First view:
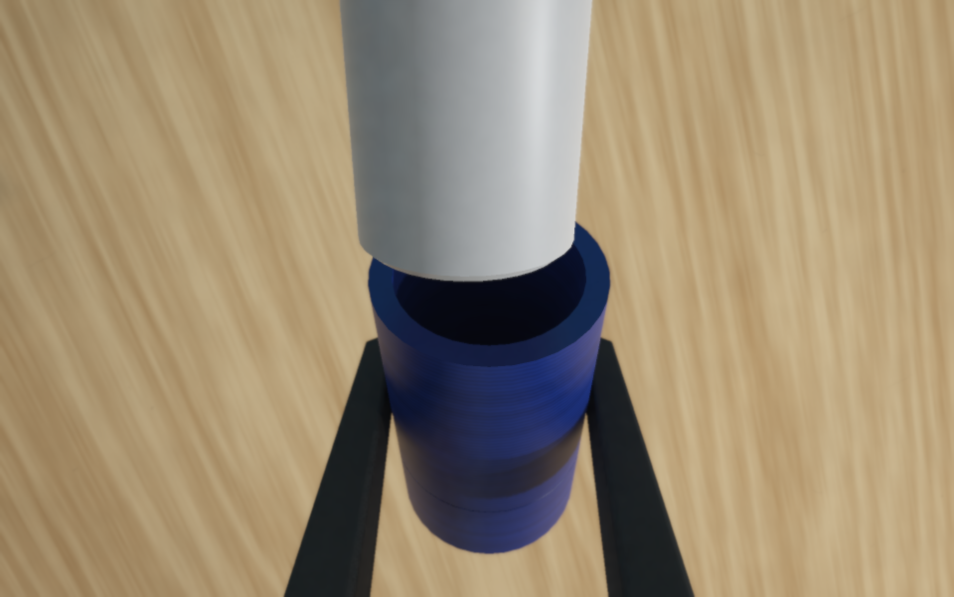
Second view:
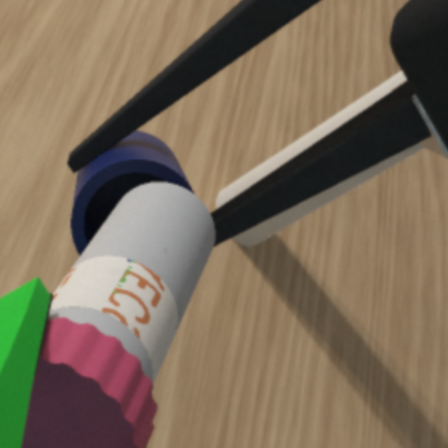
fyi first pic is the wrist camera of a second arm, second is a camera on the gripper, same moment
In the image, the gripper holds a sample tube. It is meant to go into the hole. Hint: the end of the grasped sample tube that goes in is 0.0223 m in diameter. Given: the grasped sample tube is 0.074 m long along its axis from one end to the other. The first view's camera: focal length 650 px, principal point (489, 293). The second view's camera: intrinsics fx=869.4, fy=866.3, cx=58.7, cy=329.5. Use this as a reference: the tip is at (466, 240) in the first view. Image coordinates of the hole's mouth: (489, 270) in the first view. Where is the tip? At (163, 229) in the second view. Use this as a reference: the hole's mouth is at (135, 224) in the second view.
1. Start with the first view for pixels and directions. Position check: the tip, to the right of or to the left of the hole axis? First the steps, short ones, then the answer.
Tip at (466, 240), hole at (489, 270)
Gap along the axis ≈ 9.3 mm
Pushed straight in, it lands at (468, 301)
Its miss has a component of 21.0 px to the left
Scale that way ≈ 8.46 px/mm
Offset = 21.0 / 8.46 = 2.5 mm
Answer: left
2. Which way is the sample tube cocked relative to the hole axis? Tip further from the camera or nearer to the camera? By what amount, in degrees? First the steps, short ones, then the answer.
If it were straight, the sample tube would be seen about 48° from end-on
It's seen about 68° from end-on
Its rear end leans 68 - 48 = 20° further from the camera, so its tip points nearer to the camera
Answer: 20 degrees nearer
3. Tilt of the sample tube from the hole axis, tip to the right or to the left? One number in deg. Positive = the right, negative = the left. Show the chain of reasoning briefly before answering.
Tip at (466, 240)
20 mm back along its center line: (466, 36)
If it were straight, that would be at (460, 59)
The difference has a component of 5.0 px to the right
At about 11.47 px/mm, that's 5.0 / 11.47 = 0.4 mm
Its rear end leans asin(0.4 / 20) = 1° that way, so its tip points to the left
Answer: -1
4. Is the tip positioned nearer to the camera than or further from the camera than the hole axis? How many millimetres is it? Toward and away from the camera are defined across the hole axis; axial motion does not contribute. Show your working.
The first view: tip at (466, 240), hole at (489, 270)
The second view: tip at (163, 229), hole at (135, 224)
Let g be the gap along the axis, d the offset away from the first view's camera, and s the offset to the right in the first view
s ≈ -2.5 mm
In the first view it looks 3.1 mm out along the axis: 0.72 g + 0.7 d + 0.02 s = 3.1
In the second view it looks 5.7 mm across the axis (right is positive): -0.9 d - 0.44 s = 5.7
Solving: g = 9.3 mm, d = -5.1 mm
Answer: 5.1 mm nearer
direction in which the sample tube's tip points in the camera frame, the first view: [-0.01, 0.90, 0.44]
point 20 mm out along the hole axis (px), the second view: (139, 247)
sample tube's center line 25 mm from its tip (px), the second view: (133, 283)
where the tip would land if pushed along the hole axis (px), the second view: (160, 220)
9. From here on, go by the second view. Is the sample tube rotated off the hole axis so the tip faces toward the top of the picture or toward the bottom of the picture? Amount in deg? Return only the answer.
11 degrees up
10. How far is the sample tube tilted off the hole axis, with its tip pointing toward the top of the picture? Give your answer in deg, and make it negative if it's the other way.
11
